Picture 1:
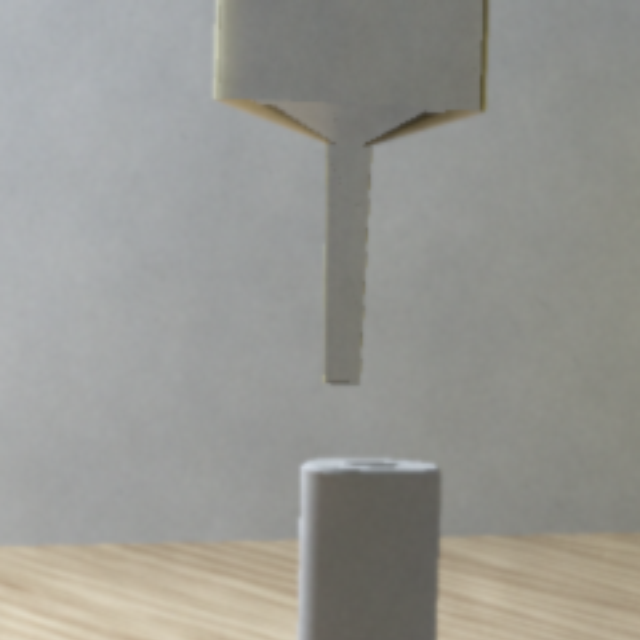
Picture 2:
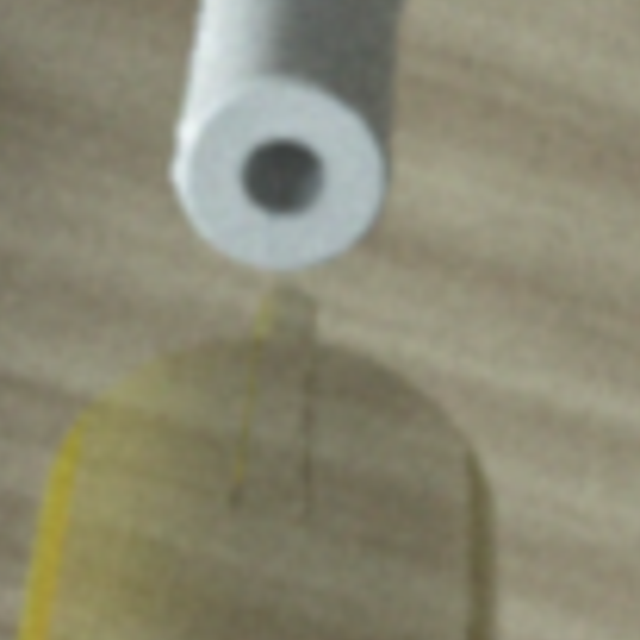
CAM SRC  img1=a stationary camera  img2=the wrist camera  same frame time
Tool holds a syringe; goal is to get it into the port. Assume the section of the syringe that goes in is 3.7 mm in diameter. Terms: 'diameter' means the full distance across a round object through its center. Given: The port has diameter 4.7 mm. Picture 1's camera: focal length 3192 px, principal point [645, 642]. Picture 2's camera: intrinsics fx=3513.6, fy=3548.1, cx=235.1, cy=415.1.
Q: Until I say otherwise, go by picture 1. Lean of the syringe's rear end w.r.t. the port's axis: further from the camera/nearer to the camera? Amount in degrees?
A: Nearer, 1°

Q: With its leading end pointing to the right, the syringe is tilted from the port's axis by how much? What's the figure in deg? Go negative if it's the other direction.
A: 0

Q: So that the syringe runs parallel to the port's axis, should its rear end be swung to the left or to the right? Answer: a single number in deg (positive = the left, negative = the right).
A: 0

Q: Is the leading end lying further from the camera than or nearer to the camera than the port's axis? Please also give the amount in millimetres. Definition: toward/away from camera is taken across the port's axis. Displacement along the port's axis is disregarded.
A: Nearer, 3.4 mm

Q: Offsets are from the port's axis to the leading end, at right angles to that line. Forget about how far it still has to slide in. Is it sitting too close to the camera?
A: Yes

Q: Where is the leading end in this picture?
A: [341, 383]

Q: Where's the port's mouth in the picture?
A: [372, 464]

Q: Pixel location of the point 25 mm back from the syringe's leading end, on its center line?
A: [351, 66]

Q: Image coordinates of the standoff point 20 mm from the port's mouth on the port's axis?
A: [379, 216]

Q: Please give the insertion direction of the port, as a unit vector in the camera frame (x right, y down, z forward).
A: [-0.04, 0.99, 0.13]

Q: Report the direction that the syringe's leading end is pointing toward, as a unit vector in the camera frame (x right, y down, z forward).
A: [-0.04, 0.99, 0.14]

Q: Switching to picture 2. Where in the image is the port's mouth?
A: [283, 177]

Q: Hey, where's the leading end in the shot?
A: [287, 309]

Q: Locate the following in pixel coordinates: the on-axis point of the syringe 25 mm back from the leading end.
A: [265, 573]

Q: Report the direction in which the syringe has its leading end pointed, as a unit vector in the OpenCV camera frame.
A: [0.05, -0.51, 0.86]

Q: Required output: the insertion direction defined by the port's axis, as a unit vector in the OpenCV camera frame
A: [0.06, -0.51, 0.86]

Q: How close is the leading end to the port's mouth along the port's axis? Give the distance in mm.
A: 6.7 mm

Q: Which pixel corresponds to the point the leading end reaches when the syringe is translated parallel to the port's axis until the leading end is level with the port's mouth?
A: [294, 249]

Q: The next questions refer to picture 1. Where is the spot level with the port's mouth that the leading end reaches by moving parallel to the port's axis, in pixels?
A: [339, 466]
